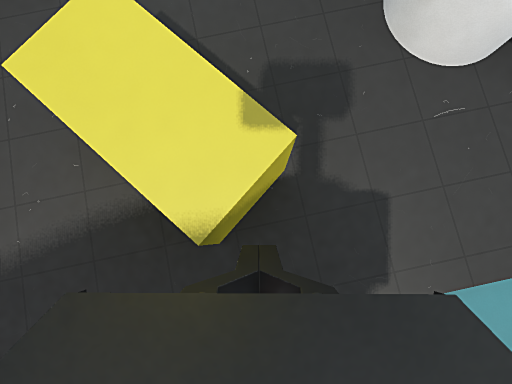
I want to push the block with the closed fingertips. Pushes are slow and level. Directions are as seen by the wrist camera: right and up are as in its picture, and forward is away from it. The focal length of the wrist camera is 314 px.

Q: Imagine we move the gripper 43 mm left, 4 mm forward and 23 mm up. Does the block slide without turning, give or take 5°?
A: No.

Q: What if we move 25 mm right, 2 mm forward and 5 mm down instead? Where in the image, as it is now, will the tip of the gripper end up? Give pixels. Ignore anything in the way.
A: (308, 266)
